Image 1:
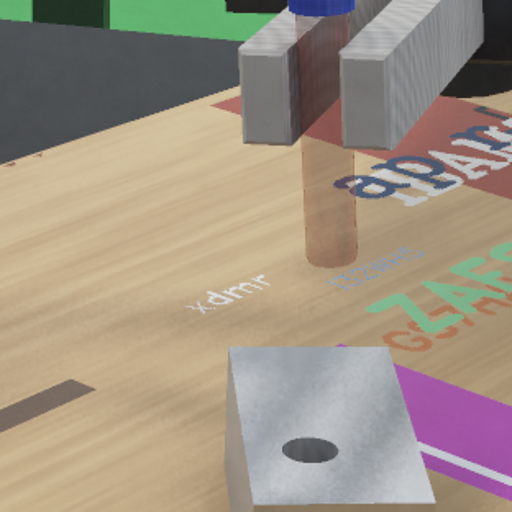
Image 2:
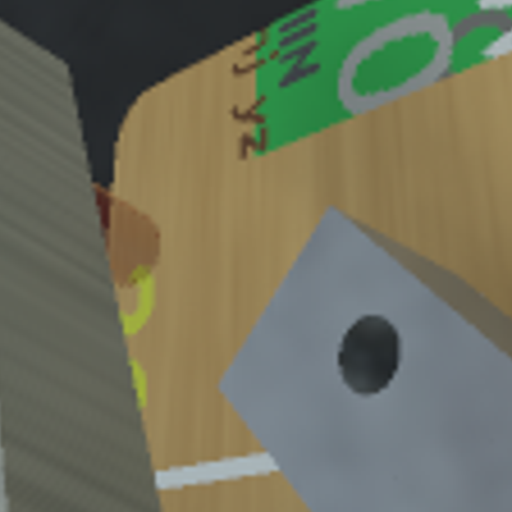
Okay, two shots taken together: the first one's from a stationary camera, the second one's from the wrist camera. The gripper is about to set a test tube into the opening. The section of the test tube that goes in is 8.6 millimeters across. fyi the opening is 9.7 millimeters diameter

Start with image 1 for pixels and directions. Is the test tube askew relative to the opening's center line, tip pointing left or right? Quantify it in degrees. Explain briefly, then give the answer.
Tip at [332, 260]
30 mm back along its center line: [325, 86]
If it were straight, that would be at [341, 89]
The difference has a component of 16.2 px left
At about 6.17 px/mm, that's 16.2 / 6.17 = 2.6 mm
Its tail end leans asin(2.6 / 30) = 5° that way, so its tip points right
=> right, 5 deg
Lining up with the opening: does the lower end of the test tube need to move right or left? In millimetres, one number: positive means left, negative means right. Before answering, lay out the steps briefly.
Tip at [332, 260], opening at [310, 450]
Gap along the axis ≈ 35.4 mm
Pushed straight in, it lands at [321, 450]
Its miss has a component of 11.4 px right
Scale that way ≈ 5.84 px/mm
Offset = 11.4 / 5.84 = 2.0 mm
=> 2.0
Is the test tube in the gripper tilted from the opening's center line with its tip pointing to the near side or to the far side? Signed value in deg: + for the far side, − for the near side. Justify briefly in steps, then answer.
Tip at [332, 260]
30 mm back along its center line: [325, 86]
If it were straight, that would be at [341, 89]
The difference has a component of 2.5 px to the far side
At about 1.93 px/mm, that's 2.5 / 1.93 = 1.3 mm
Its tail end leans asin(1.3 / 30) = 2° that way, so its tip points to the near side
=> -2
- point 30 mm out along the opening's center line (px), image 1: [318, 289]
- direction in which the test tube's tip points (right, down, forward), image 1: [0.03, 0.95, 0.31]
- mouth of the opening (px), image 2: [369, 354]
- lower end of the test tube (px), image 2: [136, 253]
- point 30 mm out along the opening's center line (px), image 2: [181, 257]
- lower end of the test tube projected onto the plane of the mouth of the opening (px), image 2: [360, 367]
